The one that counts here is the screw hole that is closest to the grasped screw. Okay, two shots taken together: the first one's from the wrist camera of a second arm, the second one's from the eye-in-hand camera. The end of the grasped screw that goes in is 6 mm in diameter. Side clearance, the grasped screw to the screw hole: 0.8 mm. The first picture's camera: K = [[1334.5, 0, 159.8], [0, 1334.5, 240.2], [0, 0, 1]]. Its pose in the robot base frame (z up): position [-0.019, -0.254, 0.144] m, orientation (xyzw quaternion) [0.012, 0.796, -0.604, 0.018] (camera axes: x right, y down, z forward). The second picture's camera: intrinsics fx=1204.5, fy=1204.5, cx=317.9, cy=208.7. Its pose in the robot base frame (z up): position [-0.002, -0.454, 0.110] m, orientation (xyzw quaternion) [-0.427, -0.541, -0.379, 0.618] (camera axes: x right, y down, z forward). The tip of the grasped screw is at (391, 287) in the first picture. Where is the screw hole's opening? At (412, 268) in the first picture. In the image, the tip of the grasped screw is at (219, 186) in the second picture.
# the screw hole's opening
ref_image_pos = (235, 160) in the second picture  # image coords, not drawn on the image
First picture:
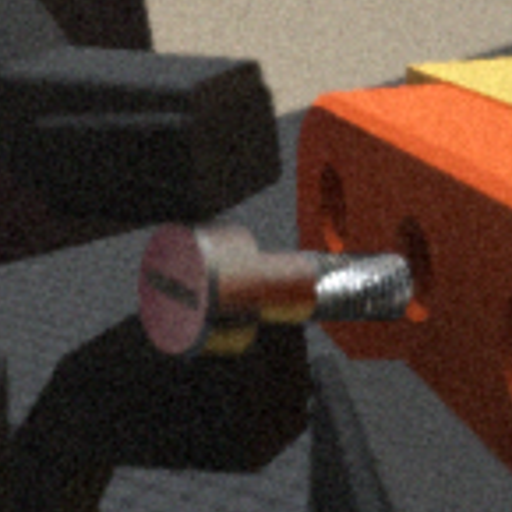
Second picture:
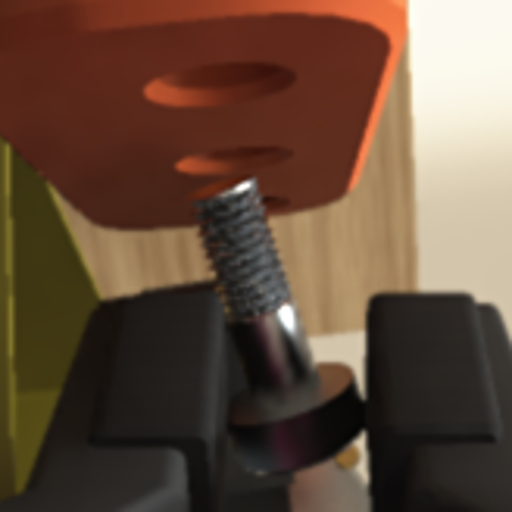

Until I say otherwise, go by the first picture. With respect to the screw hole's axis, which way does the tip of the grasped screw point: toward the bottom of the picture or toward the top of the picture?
down
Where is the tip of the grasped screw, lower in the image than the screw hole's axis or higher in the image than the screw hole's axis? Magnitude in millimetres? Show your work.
Tip at (391, 287), screw hole at (412, 268)
Gap along the axis ≈ 1.9 mm
Pushed straight in, it lands at (412, 284)
Its miss has a component of 16.1 px toward the bottom of the picture
Scale that way ≈ 11.46 px/mm
Offset = 16.1 / 11.46 = 1.4 mm
Answer: lower, 1.4 mm
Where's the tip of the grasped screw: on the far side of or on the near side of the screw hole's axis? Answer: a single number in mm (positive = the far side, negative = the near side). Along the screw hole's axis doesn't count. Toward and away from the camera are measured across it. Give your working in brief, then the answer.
The first picture: tip at (391, 287), screw hole at (412, 268)
The second picture: tip at (219, 186), screw hole at (235, 160)
Let g be the gap along the axis, d the offset away from the first picture's camera, and s the offset downward in the first picture
s ≈ 1.4 mm
In the first picture it looks 2.0 mm out along the axis: 0.94 g + 0.35 d = 2.0
In the second picture it looks 1.9 mm out along the axis: 0.98 g - 0.19 d + 0.07 s = 1.9
Solving: g = 1.9 mm, d = 0.5 mm
Answer: 0.5
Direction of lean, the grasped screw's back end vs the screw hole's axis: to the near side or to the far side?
near side
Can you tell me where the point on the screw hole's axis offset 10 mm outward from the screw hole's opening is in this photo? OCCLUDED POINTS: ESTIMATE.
(301, 279)
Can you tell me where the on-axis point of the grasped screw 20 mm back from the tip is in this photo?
(200, 288)
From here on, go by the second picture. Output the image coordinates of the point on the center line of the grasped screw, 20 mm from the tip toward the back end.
(295, 415)
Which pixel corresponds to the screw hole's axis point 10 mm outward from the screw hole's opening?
(249, 285)
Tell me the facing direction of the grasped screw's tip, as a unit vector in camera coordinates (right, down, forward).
[-0.29, -0.94, -0.20]
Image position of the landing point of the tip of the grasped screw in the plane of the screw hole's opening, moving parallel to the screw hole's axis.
(216, 162)
